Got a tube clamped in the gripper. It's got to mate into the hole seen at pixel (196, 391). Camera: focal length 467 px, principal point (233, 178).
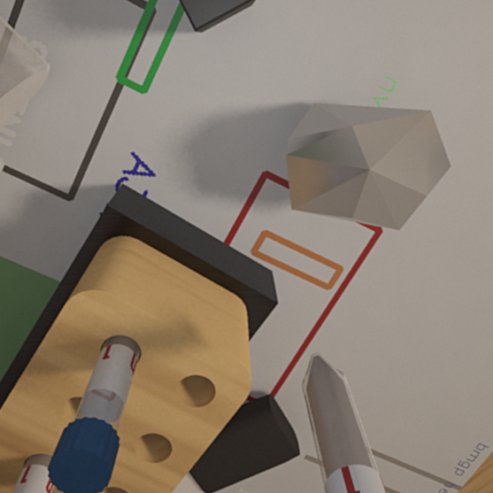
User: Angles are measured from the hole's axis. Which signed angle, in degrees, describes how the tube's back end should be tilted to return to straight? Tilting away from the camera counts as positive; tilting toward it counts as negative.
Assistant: -3.3°
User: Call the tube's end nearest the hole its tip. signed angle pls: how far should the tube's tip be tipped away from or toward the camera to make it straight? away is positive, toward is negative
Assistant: +3.3°
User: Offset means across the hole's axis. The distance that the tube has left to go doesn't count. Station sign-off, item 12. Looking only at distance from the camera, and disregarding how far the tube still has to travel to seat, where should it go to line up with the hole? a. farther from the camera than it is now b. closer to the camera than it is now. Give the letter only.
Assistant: a
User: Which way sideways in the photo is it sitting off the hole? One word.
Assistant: right
